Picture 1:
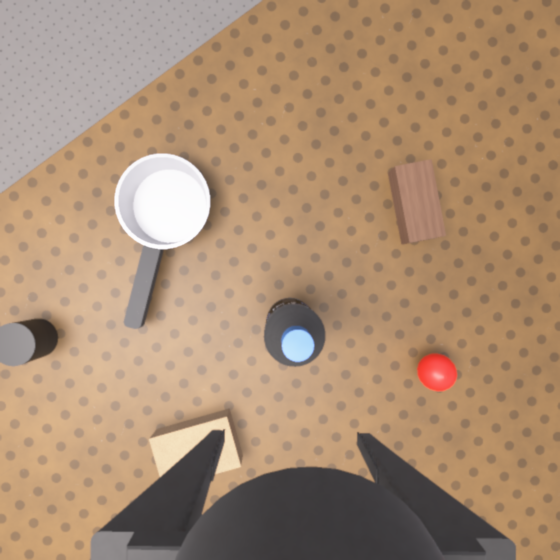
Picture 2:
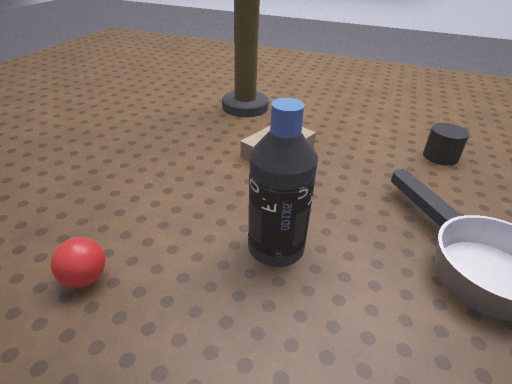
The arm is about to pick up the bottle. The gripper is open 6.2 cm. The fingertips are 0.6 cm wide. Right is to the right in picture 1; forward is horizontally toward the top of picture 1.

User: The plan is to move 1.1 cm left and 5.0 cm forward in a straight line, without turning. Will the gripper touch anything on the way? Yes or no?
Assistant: No
